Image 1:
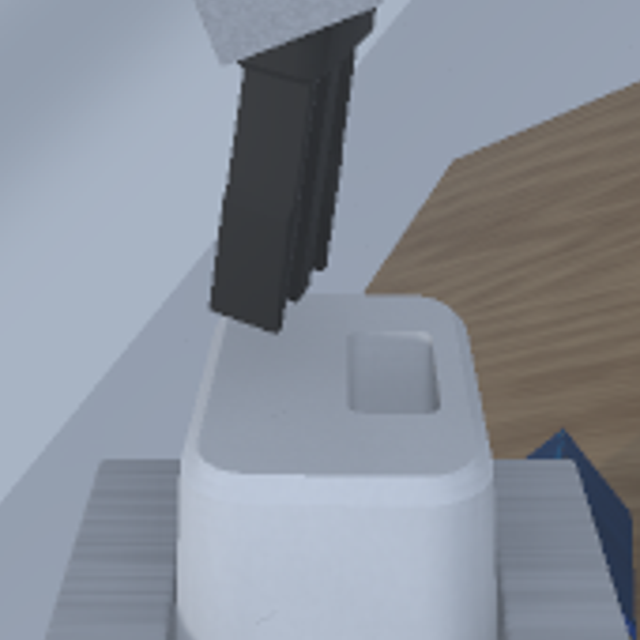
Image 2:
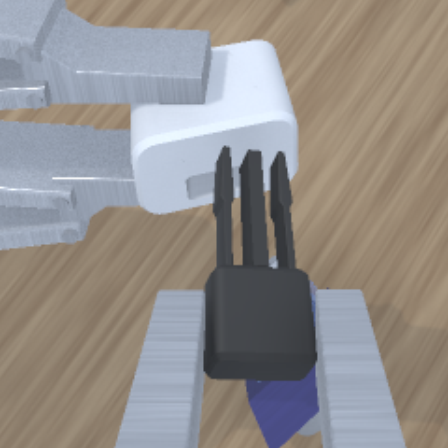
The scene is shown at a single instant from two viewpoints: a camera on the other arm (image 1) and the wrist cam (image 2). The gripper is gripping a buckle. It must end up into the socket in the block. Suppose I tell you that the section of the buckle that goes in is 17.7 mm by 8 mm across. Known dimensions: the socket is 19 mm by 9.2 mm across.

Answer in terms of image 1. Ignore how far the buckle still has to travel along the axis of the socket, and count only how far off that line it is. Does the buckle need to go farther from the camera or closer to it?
Closer to the camera, by 7.3 mm.
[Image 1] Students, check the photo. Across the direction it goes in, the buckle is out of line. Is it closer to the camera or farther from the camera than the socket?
Farther
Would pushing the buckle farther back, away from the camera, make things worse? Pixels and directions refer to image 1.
Yes
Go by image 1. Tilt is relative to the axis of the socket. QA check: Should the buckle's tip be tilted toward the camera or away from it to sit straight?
The tip should be tilted 8.1° toward the camera.
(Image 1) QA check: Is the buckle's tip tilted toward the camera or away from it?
The tip is tilted 8.1° away from the camera.
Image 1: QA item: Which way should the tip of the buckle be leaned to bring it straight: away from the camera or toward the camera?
The tip should be leaned 8.1° toward the camera.
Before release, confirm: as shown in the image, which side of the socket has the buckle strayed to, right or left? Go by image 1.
Left
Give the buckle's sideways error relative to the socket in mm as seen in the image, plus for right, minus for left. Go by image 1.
-13.1 mm
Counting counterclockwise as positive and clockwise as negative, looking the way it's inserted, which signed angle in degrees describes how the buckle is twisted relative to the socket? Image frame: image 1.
-17.3°
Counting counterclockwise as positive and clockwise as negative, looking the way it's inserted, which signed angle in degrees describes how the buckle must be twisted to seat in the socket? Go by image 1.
17.3°
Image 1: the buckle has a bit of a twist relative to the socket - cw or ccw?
cw
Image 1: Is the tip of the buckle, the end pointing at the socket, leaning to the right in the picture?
No
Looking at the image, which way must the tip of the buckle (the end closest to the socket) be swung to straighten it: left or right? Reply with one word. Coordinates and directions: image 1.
right
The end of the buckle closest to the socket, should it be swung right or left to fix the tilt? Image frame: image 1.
It should be swung right.
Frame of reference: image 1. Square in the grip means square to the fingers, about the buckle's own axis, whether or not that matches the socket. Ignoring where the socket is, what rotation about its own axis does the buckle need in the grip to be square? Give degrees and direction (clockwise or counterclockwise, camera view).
16.4° counterclockwise
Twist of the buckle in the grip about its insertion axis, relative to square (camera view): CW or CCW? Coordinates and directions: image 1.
CW
